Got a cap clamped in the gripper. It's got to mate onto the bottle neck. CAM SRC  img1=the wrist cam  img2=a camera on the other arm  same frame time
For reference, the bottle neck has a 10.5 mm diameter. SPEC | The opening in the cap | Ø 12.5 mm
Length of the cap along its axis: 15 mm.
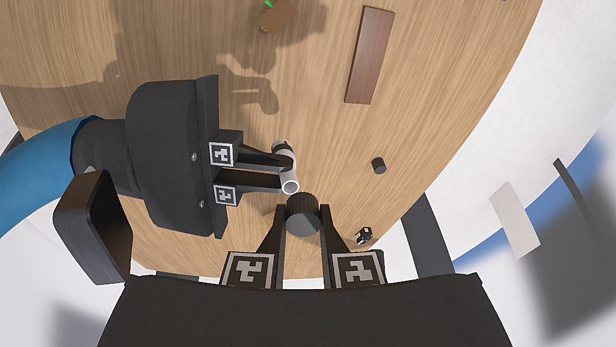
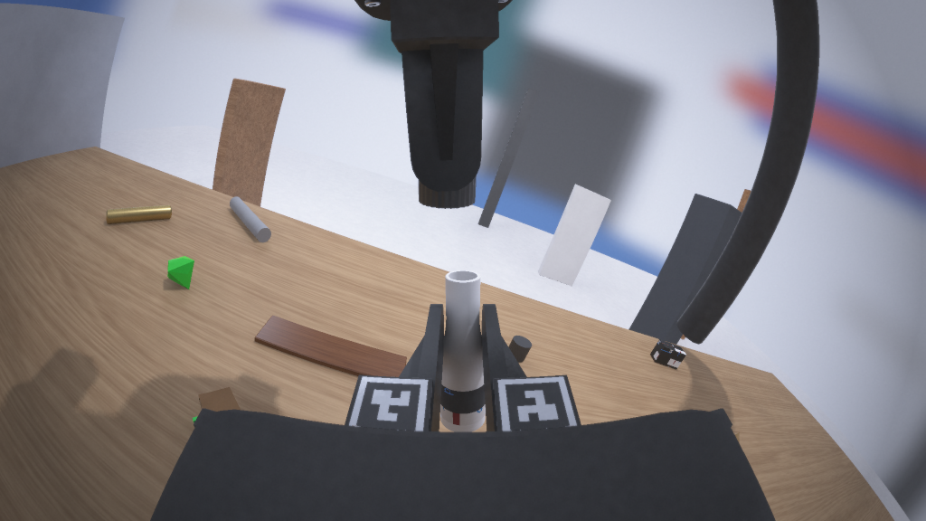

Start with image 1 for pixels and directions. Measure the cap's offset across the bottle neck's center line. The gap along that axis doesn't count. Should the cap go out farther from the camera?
Yes

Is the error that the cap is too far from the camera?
No

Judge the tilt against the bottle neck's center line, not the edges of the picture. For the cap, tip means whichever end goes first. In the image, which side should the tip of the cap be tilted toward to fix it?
Left

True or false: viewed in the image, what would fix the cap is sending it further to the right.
False

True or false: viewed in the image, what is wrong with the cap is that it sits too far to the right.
True
